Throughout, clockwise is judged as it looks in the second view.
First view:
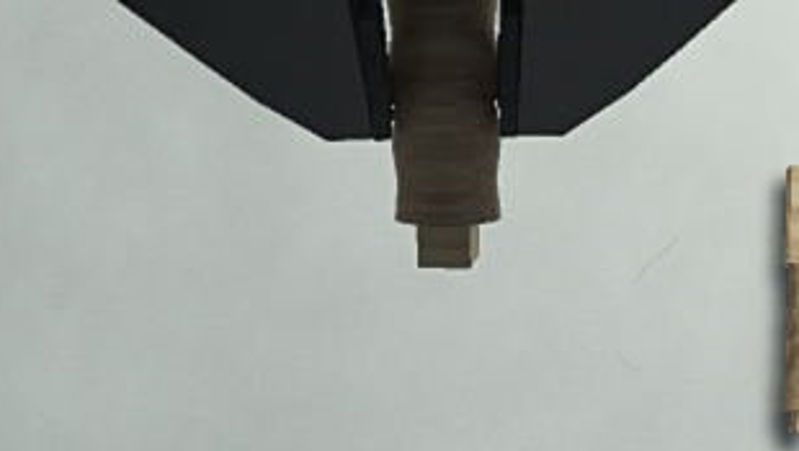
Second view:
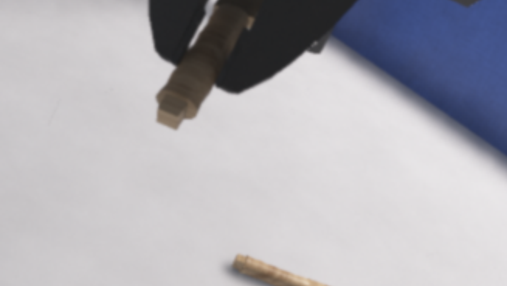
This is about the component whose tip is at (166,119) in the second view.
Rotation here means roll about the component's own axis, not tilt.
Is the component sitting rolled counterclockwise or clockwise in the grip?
Counterclockwise

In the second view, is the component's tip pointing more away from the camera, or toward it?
Toward
